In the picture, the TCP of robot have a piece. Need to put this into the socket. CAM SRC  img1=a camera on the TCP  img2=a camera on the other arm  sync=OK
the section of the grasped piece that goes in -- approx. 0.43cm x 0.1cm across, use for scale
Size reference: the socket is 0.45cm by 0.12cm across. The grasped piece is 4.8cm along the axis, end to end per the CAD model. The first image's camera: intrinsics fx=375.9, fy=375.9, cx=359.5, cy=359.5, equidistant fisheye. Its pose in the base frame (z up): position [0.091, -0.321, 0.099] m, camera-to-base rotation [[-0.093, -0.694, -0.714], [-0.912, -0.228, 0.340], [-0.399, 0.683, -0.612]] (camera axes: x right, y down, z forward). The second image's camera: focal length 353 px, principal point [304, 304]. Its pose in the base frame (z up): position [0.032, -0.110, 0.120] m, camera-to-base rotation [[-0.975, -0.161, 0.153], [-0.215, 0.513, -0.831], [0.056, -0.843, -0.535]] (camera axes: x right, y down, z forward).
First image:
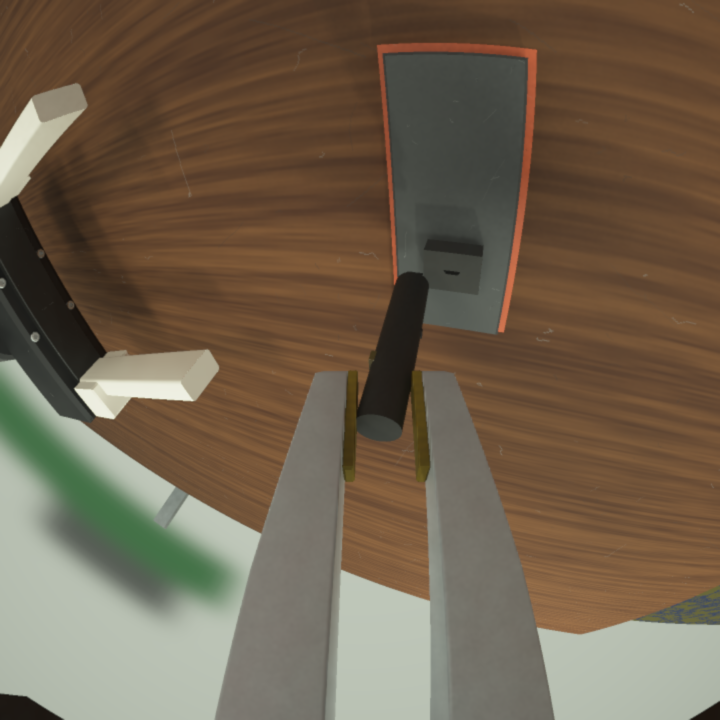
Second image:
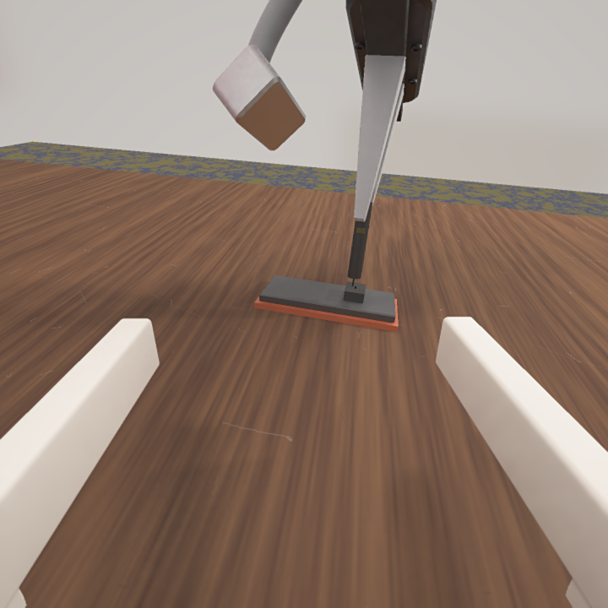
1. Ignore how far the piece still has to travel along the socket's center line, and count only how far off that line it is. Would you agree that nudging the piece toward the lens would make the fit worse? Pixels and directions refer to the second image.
Yes
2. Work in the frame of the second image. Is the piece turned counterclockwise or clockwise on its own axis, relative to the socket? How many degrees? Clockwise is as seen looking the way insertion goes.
1° clockwise
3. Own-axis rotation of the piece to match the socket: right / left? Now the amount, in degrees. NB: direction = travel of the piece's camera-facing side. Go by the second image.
1° right
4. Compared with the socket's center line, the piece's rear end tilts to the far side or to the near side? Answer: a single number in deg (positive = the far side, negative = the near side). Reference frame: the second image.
5
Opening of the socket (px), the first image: [451, 272]
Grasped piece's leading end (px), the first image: [414, 273]
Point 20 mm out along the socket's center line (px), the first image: [440, 319]
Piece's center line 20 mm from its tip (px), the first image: [403, 322]
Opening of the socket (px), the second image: [355, 287]
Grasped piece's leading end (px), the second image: [352, 285]
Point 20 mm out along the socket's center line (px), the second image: [360, 257]
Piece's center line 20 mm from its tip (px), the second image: [357, 252]
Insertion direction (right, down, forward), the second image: [-0.07, 0.89, 0.46]
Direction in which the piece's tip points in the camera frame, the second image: [-0.09, 0.92, 0.38]
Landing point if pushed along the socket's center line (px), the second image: [351, 293]
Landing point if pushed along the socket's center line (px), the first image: [418, 264]
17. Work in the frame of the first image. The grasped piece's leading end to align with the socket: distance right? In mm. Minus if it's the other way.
9
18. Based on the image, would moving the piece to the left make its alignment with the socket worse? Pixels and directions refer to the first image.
Yes
